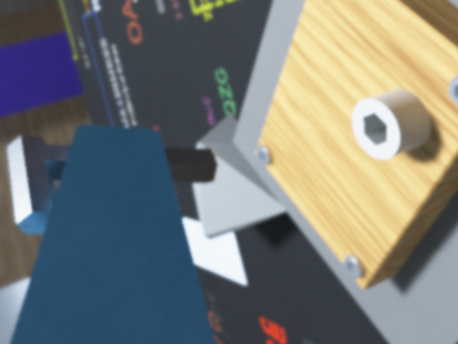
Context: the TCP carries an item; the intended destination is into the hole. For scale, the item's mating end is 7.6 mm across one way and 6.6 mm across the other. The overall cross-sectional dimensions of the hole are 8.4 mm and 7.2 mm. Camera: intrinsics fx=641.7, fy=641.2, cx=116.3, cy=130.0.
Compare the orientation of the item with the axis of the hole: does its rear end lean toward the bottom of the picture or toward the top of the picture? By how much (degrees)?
up, 18°

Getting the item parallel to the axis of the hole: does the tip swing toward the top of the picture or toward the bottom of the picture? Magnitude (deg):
up, 18°

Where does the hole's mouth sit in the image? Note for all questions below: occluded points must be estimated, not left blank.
[375, 129]

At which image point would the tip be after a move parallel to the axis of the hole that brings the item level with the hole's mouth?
[376, 108]

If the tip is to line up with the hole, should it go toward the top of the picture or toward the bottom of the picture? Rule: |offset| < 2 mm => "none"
down

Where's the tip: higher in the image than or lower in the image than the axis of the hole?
higher

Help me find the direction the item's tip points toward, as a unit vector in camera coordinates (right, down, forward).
[0.94, 0.03, 0.34]

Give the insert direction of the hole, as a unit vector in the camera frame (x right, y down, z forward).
[0.90, -0.28, 0.33]

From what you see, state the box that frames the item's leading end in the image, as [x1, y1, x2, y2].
[203, 151, 217, 181]

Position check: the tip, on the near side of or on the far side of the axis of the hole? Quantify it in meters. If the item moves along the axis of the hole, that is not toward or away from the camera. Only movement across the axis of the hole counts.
near side, 0.0030 m

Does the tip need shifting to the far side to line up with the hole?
yes

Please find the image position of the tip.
[210, 166]

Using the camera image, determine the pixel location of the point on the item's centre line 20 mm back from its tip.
[117, 165]

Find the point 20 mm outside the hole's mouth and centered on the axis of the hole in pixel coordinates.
[304, 154]
